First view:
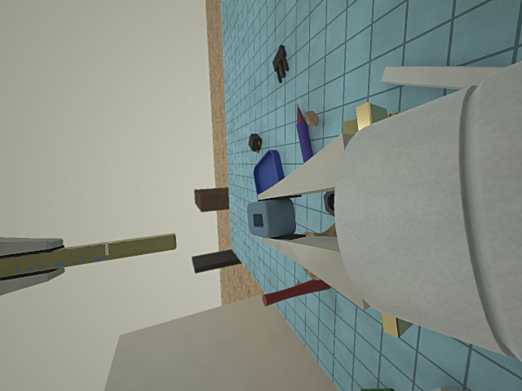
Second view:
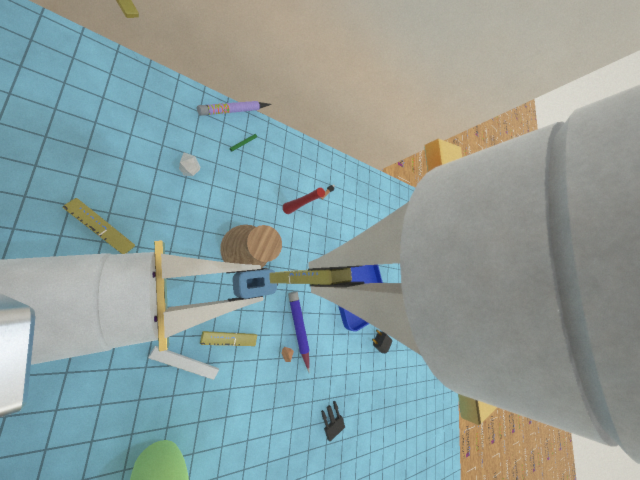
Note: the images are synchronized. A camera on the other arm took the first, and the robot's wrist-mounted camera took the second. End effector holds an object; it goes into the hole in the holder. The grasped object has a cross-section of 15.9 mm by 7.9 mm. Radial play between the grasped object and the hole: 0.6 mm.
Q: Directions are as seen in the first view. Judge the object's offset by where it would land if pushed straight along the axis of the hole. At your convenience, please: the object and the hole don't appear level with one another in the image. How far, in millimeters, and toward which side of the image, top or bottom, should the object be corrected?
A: Toward the top, 5.4 mm

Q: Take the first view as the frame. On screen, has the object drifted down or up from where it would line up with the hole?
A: Down

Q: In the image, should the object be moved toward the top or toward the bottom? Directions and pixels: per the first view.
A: Top
